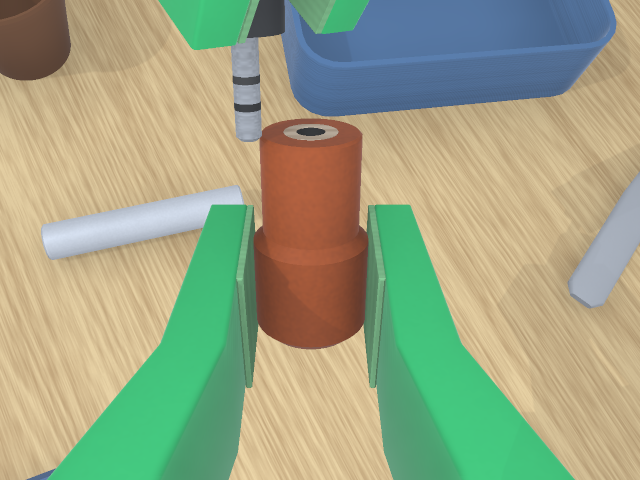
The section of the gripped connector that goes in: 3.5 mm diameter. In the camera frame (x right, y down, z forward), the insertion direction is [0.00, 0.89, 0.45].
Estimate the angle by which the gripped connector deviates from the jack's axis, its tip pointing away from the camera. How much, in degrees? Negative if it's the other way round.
0
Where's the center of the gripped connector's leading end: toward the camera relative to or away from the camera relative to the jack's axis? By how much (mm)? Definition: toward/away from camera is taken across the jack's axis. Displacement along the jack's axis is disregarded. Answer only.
3.5 mm toward
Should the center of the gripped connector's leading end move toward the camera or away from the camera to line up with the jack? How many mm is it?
3.5 mm away
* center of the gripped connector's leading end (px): (249, 139)
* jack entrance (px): (310, 131)
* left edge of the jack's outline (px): (296, 132)
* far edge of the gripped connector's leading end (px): (249, 136)
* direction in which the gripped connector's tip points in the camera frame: [0.00, 0.89, 0.45]
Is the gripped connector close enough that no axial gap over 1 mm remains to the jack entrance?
yes
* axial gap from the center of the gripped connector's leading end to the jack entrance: 0.2 mm
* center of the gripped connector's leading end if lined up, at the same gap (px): (310, 130)
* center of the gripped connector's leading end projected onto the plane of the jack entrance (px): (249, 140)
